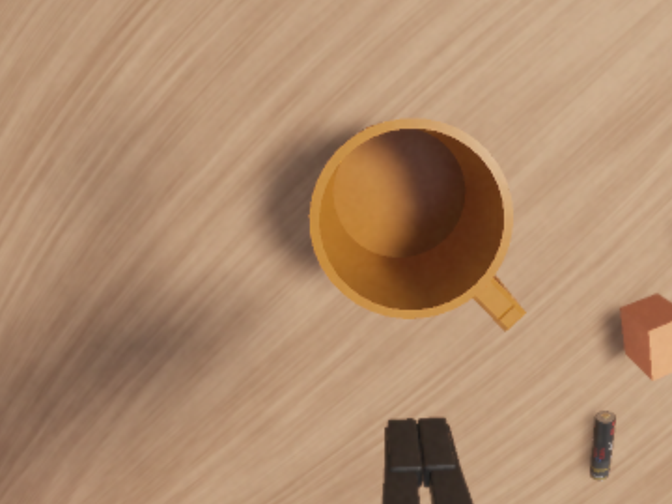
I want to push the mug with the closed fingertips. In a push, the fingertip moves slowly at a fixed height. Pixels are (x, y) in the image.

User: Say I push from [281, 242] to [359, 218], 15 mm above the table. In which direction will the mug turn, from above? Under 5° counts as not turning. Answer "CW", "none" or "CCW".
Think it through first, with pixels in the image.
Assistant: In the image, it goes mostly right.
The center of mass is at [413, 212]. Projected to the push's height, it's at [410, 205].
The push's line passes through the center of mass.
Pushing right, through the center of mass, slides it with almost no turn.
Answer: none
